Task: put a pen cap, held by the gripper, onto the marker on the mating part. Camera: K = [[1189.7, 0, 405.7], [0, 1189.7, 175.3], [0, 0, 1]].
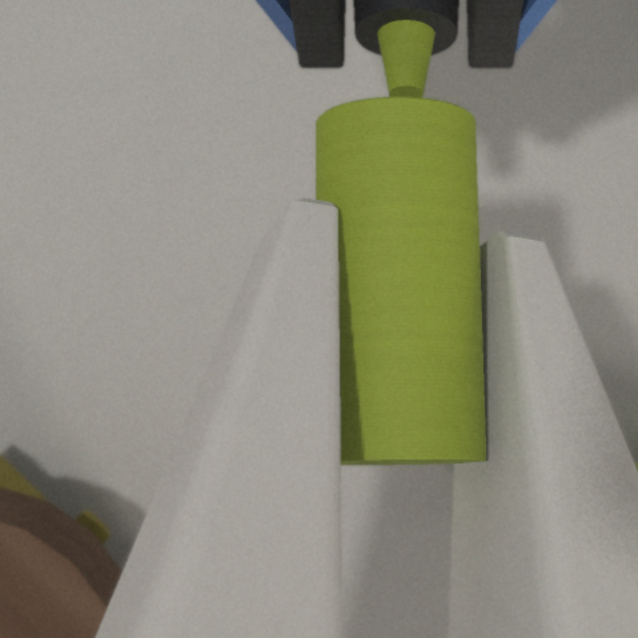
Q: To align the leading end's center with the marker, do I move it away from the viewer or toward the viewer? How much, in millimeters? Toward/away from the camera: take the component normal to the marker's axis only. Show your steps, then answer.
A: Leading end at [395, 121], marker at [406, 93]
Gap along the axis ≈ 7.9 mm
Pushed straight on, it lands at [396, 62]
Its miss has a component of 30.9 px toward the viewer
Scale that way ≈ 3.71 px/mm
Offset = 30.9 / 3.71 = 8.3 mm
Final answer: Away, 8.3 mm
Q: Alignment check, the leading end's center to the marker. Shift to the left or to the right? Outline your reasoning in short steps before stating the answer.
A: Leading end at [395, 121], marker at [406, 93]
Gap along the axis ≈ 7.9 mm
Pushed straight on, it lands at [396, 62]
Its miss has a component of 10.2 px to the left
Scale that way ≈ 8.06 px/mm
Offset = 10.2 / 8.06 = 1.3 mm
Final answer: Right
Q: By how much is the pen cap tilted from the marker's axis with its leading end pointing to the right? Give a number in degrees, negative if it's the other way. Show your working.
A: Leading end at [395, 121]
30 mm back along its center line: [399, 377]
If it were straight, that would be at [394, 372]
The difference has a component of 4.2 px to the right
At about 9.08 px/mm, that's 4.2 / 9.08 = 0.5 mm
Its rear end leans asin(0.5 / 30) = 1° that way, so its leading end points to the left
Final answer: -1
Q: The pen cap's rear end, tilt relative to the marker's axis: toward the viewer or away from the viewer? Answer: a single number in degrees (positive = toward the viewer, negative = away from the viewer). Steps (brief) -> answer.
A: If it were straight, the pen cap would be seen about 65° from end-on
It's seen about 72° from end-on
Its rear end leans 72 - 65 = 7° away from the viewer, so its leading end points toward the viewer
Final answer: -7
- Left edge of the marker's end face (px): [388, 93]
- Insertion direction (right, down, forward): [0.00, -0.92, 0.38]
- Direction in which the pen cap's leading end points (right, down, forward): [-0.01, -0.96, 0.26]
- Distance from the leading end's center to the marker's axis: 8.4 mm
